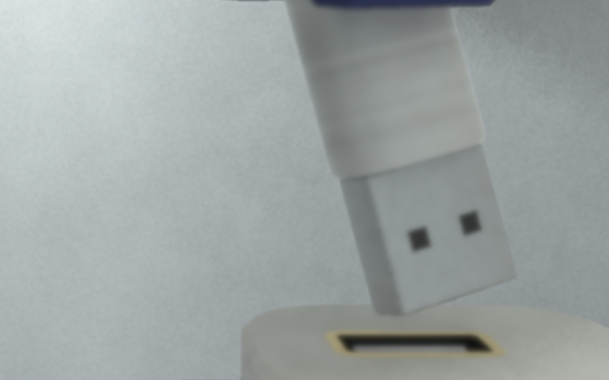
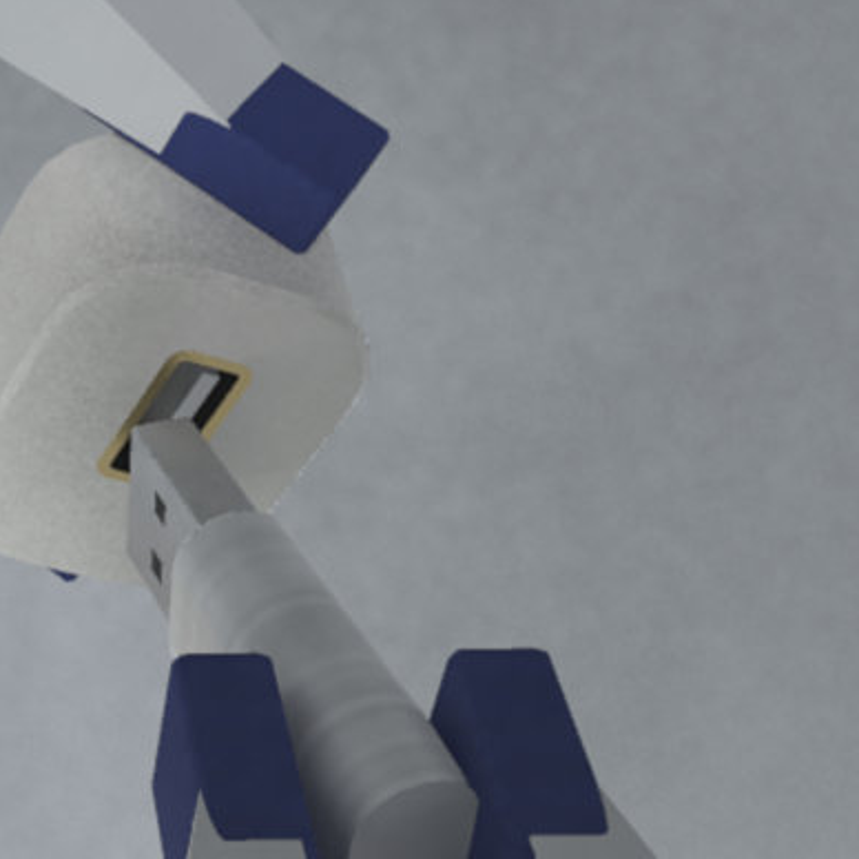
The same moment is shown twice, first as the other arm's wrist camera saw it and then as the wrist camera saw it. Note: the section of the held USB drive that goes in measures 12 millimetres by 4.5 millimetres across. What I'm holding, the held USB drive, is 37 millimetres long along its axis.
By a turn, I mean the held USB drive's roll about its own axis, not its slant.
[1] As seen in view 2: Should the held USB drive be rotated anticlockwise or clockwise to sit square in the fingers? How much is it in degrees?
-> 1 deg clockwise

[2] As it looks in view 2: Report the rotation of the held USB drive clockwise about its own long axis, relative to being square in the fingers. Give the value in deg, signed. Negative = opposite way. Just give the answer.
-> -1

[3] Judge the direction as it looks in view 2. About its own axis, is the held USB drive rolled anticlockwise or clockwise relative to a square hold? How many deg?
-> 1 deg anticlockwise

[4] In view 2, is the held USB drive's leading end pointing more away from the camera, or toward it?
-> Away
